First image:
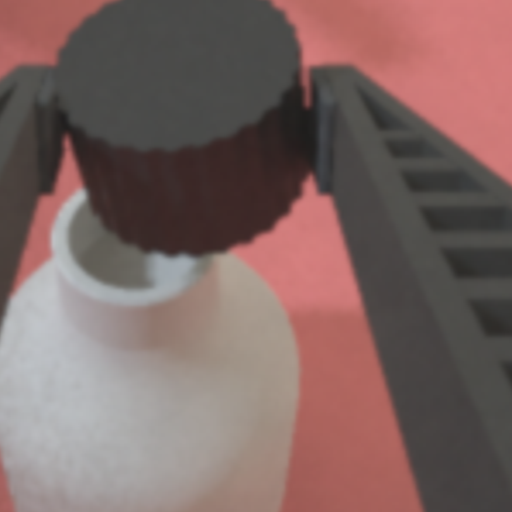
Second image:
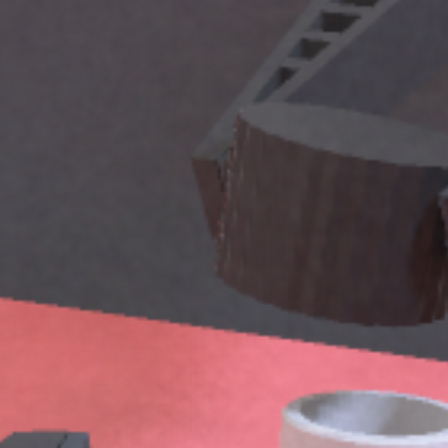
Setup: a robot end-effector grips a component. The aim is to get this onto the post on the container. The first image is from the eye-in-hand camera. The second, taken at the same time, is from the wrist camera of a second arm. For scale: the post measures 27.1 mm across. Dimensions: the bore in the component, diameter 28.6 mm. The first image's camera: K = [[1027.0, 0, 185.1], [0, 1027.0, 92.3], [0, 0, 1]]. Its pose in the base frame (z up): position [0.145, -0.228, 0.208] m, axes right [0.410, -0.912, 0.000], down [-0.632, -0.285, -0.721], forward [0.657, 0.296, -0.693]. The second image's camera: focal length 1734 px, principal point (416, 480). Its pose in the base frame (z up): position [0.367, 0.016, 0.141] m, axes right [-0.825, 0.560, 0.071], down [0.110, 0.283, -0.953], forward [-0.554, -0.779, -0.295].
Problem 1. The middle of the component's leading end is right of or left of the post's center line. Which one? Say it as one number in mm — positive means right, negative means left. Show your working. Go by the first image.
Leading end at (196, 166), post at (136, 232)
Gap along the axis ≈ 16.5 mm
Pushed straight on, it lands at (195, 236)
Its miss has a component of 59.3 px right
Scale that way ≈ 6.28 px/mm
Offset = 59.3 / 6.28 = 9.4 mm
Answer: 9.4

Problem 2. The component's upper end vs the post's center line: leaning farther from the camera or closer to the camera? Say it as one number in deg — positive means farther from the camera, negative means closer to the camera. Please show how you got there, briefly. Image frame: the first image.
Leading end at (196, 166)
20 mm back along its center line: (176, 67)
If it were straight, that would be at (197, 66)
The difference has a component of 0.5 px farther from the camera
At about 5.03 px/mm, that's 0.5 / 5.03 = 0.1 mm
Its upper end leans asin(0.1 / 20) = 0° that way
Answer: 0

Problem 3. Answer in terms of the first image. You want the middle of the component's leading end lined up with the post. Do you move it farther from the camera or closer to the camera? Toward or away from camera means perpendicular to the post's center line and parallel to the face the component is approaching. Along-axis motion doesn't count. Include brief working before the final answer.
The first image: leading end at (196, 166), post at (136, 232)
The second image: leading end at (332, 286), post at (378, 414)
Let g be the gap along the axis, d the offset away from the first image's camera, and s the offset to the right in the first image
s ≈ 9.4 mm
In the first image it looks 9.1 mm out along the axis: 0.62 g + 0.78 d - 0.04 s = 9.1
In the second image it looks 17.4 mm out along the axis: 0.97 g - 0.22 d + 0.13 s = 17.4
Solving: g = 16.5 mm, d = -0.9 mm
Answer: Farther
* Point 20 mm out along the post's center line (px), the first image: (132, 146)
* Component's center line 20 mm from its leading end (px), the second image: (357, 146)
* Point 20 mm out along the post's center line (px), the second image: (387, 273)
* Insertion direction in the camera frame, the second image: [-0.07, 0.95, 0.29]
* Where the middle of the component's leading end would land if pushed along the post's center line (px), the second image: (326, 400)
